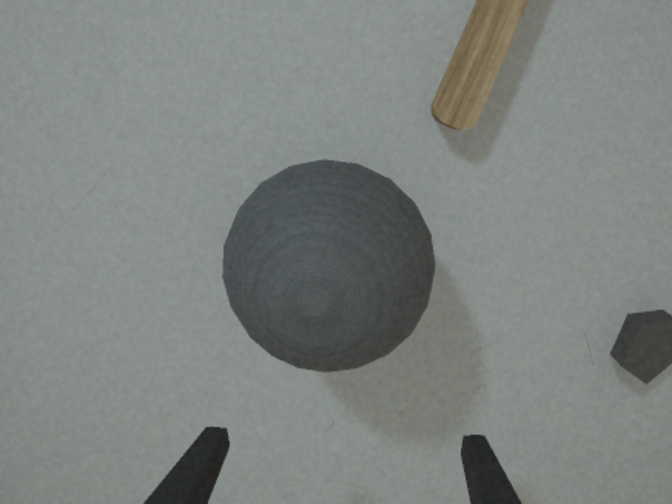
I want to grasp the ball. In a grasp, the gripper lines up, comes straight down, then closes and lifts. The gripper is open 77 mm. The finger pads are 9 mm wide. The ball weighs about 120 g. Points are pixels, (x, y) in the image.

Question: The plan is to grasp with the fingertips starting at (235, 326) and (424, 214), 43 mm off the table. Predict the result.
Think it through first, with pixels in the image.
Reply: Way in: clear.
The fingers overlap it by 30 mm from their tips.
Width at the pads: 70 mm
Once gripped, the pads press on it about 10° from head-on.
Weight: about 120 g
Center of mass: (328, 265), 1 mm horizontally from the middle of where it's gripped
The pads can hold that.
Answer: It's held firmly, and lifts cleanly.
